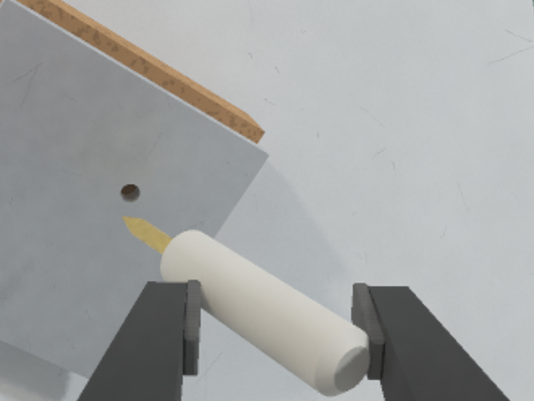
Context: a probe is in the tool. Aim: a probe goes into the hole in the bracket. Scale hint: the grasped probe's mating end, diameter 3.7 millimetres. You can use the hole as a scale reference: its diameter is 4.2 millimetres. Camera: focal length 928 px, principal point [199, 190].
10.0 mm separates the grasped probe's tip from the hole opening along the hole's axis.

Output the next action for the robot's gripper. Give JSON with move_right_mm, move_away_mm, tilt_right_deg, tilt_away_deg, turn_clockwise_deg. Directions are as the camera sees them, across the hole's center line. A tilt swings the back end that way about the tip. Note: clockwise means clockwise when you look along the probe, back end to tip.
{"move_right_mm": 3.2, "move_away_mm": -0.2, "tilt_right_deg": -21, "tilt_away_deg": -10, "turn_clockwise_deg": 0}
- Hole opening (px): [130, 193]
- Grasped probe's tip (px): [123, 217]
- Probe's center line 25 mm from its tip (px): [195, 264]
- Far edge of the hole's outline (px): [133, 201]
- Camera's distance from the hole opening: 19.7 cm
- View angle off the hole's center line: 23°
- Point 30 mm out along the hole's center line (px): [154, 251]
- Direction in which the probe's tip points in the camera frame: [-0.58, -0.32, 0.75]
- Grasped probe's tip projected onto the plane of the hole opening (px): [116, 199]
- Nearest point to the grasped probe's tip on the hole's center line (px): [137, 210]
